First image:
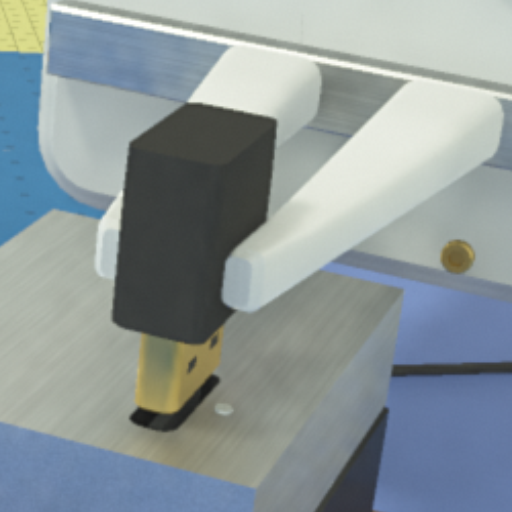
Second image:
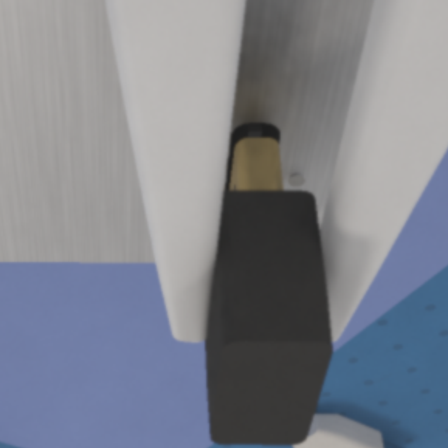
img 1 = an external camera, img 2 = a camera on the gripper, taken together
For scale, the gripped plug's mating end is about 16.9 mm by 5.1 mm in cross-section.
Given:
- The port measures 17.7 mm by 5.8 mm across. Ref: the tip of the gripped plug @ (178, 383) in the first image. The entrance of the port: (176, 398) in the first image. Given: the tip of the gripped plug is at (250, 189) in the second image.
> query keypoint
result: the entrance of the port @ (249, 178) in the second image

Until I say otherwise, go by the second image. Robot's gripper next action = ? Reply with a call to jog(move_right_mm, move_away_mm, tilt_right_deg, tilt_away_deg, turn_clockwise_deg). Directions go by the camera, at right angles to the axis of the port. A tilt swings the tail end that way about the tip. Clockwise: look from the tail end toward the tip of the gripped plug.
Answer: jog(0.0, 0.1, 0, 0, 0)

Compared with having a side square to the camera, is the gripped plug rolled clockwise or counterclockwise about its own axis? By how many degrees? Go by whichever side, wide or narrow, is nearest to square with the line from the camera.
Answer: clockwise, 9°
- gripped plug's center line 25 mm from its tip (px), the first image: (200, 175)
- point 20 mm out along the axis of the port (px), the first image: (194, 234)
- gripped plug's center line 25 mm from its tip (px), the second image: (264, 359)
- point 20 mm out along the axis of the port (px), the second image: (260, 308)
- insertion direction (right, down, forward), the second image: [0.00, -0.84, 0.55]
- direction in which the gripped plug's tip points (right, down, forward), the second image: [0.01, -0.84, 0.55]
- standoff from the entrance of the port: 1.9 mm
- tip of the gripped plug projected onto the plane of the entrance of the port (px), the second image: (249, 178)
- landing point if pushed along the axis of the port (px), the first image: (176, 398)
